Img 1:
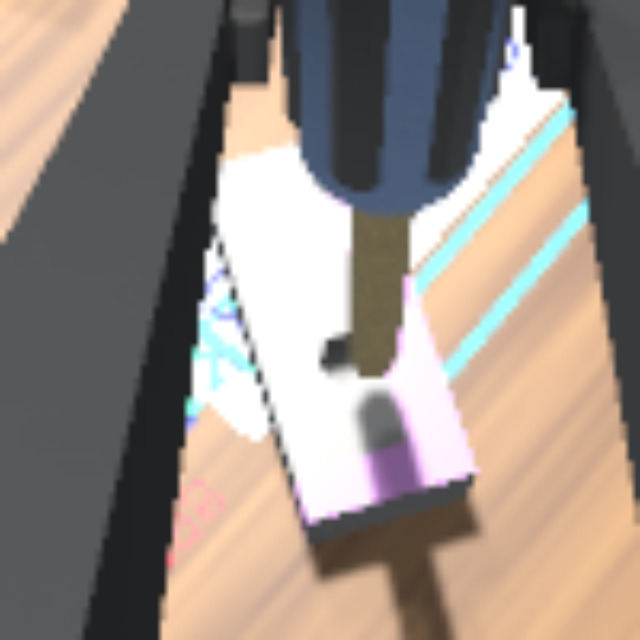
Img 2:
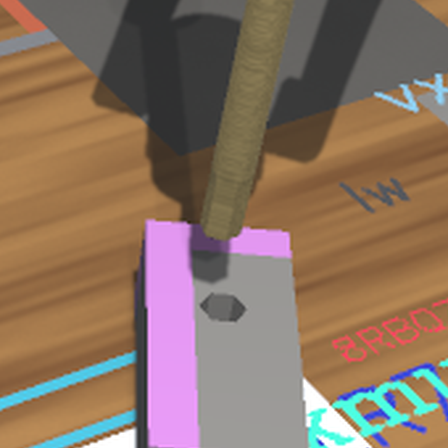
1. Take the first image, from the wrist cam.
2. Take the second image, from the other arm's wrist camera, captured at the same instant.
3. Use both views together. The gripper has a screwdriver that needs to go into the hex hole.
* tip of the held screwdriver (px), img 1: (373, 357)
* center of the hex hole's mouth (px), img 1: (345, 357)
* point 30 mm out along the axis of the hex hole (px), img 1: (352, 275)
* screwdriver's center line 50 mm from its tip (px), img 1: (382, 224)
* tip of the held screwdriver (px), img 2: (219, 230)
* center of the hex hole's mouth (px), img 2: (223, 307)
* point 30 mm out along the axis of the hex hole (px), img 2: (259, 125)
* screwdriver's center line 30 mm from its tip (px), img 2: (262, 34)
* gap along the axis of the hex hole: 10 mm
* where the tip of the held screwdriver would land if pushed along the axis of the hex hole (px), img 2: (208, 288)
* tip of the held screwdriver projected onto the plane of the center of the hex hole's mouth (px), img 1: (370, 382)

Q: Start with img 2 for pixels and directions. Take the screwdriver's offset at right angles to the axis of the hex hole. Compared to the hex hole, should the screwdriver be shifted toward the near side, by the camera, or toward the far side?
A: Toward the near side, 3 mm.

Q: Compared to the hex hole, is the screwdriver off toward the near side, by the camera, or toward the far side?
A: Toward the far side, 3 mm.

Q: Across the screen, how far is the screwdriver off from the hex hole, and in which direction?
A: 2 mm to the left

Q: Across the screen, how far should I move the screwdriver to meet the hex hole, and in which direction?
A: 2 mm to the right

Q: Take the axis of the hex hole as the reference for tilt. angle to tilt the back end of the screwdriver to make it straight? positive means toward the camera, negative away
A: +3°

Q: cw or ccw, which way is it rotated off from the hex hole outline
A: cw

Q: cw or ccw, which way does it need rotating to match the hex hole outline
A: ccw

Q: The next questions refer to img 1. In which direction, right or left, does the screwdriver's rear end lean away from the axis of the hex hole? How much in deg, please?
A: left, 1°
